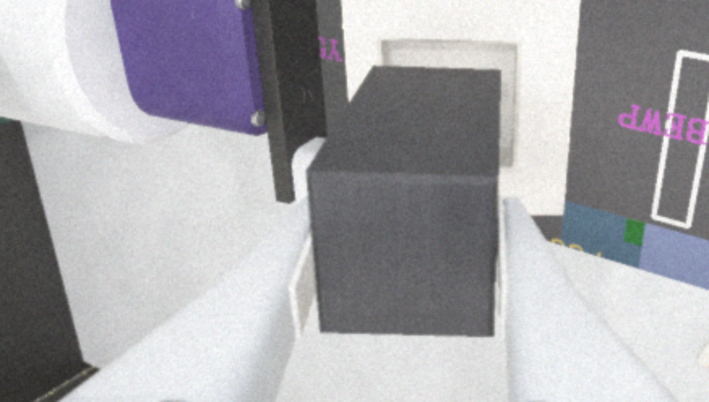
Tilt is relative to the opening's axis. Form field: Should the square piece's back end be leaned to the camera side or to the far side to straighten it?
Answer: The back end should be leaned 3° to the far side.
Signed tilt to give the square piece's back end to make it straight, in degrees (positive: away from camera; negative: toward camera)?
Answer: +3°
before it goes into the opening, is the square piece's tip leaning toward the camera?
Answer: no
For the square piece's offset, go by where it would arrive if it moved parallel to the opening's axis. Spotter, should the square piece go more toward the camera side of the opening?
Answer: Yes
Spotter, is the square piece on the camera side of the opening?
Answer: No
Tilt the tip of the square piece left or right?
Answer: Left
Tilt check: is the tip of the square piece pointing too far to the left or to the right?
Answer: right
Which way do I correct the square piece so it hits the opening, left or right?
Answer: right
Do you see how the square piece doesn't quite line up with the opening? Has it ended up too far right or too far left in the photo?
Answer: It's ended up too far left.
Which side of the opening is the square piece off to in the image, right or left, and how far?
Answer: Left, 2.3 mm
